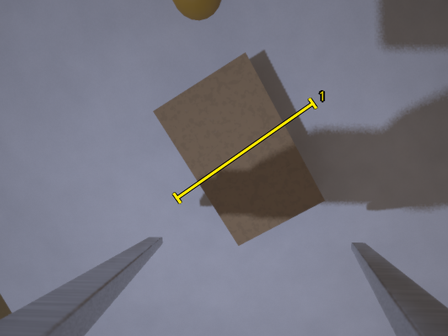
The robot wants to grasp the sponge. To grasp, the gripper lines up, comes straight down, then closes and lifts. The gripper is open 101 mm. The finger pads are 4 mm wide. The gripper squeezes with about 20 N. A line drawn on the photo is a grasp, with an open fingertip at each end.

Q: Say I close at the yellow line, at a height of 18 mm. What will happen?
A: It's held firmly, and lifts cleanly.
